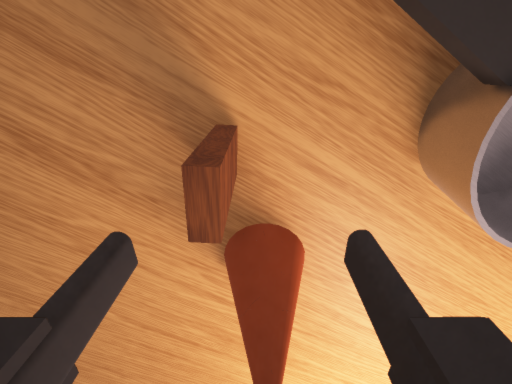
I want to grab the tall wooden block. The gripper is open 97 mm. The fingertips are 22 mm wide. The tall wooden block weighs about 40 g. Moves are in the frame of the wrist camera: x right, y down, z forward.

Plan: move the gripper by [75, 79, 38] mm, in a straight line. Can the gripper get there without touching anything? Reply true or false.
false

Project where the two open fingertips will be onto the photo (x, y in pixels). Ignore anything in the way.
[286, 360] and [444, 361]

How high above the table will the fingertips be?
106 mm

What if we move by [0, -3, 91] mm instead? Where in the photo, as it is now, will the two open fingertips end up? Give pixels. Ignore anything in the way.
[189, 219] and [304, 218]

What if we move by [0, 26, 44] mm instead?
[169, 272] and [319, 271]

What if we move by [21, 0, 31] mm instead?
[196, 236] and [360, 235]

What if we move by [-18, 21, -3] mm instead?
[94, 296] and [307, 295]
